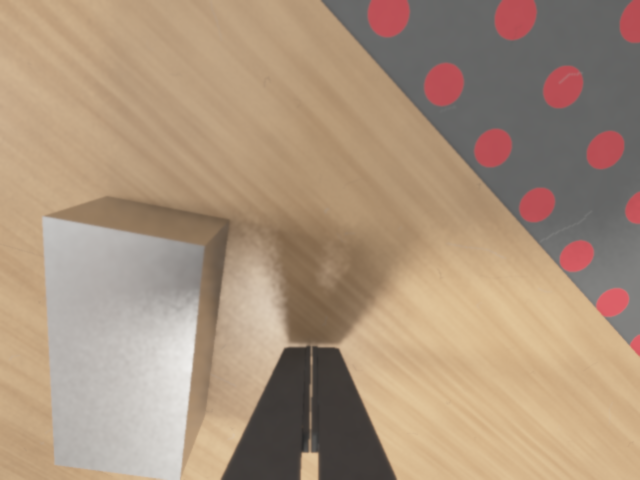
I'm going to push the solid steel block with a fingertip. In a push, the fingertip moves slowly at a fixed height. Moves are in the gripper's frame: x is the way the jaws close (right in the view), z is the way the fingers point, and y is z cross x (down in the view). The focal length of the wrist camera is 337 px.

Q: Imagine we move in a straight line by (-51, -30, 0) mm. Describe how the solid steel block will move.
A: It slides, and turns counterclockwise by about 45° (seen from above).

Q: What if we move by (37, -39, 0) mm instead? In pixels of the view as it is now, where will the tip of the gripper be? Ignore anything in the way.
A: (444, 238)

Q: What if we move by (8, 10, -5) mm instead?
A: (335, 388)

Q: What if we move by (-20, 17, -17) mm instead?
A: (239, 440)

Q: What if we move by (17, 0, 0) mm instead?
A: (366, 353)
